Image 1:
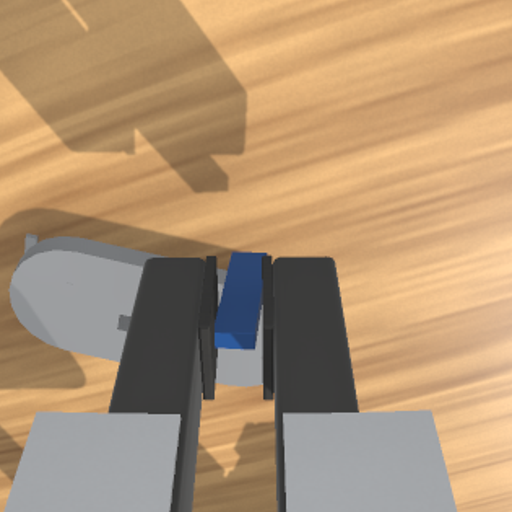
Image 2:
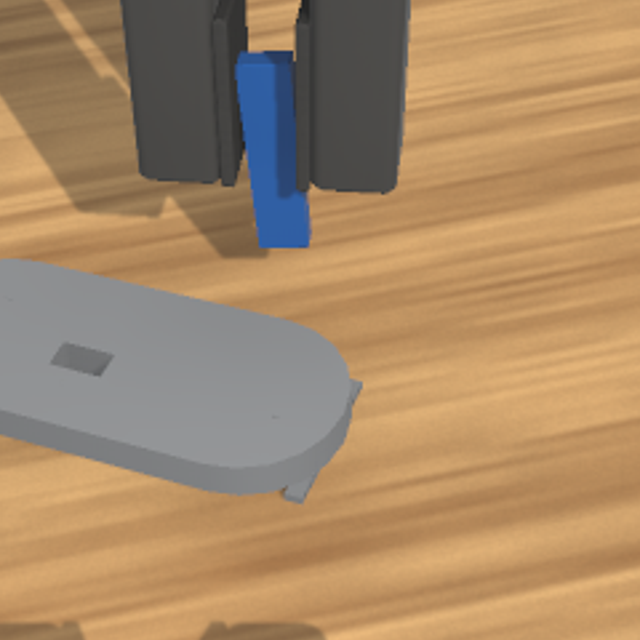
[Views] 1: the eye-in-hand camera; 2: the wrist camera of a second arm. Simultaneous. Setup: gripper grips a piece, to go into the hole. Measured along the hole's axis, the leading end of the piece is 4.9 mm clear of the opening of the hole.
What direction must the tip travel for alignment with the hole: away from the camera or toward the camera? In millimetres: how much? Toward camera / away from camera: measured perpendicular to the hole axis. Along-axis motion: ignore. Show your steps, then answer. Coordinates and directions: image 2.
Image 2: tip at (285, 241), hole at (81, 359)
Image 1: tip at (250, 259), hole at (135, 325)
Let g be the gap along the axis, d the offset away from image 2's camera, and s the offset to the right in image 2
s ≈ 36.3 mm
In image 2 it looks 11.7 mm out along the axis: 0.75 g + 0.66 d - 0.07 s = 11.7
In image 1 it looks -21.2 mm out along the axis: 0.67 g - 0.63 d - 0.4 s = -21.2
Solving: g = 5.0 mm, d = 15.9 mm
=> toward, 15.9 mm

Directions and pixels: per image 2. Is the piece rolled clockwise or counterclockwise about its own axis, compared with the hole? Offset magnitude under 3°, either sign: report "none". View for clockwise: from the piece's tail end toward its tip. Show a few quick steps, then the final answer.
Across its tip, its midline runs from (261, 241) to (310, 240)
Matched to the hole, that would run from (263, 237) to (308, 244)
So it's rolled about 15° counterclockwise
=> counterclockwise

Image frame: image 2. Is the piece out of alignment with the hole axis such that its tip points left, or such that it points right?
right

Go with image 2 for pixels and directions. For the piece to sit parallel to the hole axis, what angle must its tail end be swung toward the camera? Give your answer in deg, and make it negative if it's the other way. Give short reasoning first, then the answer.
If it were straight, the piece would be seen about 52° from end-on
It's seen about 57° from end-on
Its tail end leans 57 - 52 = 5° away from the camera, so its tip points toward the camera
=> 5
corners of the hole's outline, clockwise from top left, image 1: (119, 314), (154, 322), (151, 337), (117, 329)
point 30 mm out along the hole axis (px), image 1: (116, 409)
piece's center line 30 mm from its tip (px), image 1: (234, 337)
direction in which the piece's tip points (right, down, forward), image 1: [0.08, -0.53, 0.85]
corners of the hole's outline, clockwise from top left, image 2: (63, 342), (115, 354), (100, 377), (48, 363)
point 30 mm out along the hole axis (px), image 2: (43, 202)
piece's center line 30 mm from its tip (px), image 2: (264, 65)
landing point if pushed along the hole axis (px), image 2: (287, 265)
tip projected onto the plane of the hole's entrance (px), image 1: (250, 247)

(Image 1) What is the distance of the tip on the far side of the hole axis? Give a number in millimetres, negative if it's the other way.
-30.7

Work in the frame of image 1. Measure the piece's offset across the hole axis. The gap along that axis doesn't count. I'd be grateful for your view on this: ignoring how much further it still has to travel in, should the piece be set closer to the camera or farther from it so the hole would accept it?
farther
